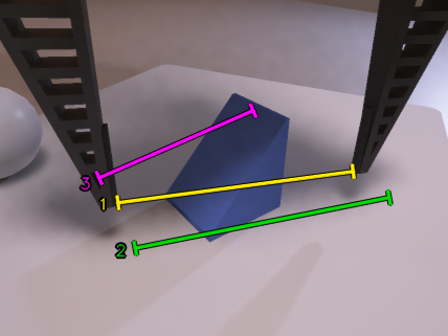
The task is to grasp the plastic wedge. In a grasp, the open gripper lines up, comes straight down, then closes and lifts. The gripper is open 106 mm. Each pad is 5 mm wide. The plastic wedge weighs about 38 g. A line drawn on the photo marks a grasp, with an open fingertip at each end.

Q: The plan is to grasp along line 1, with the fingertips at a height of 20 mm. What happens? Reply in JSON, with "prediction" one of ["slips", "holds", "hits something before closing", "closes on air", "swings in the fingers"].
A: {"prediction": "slips"}
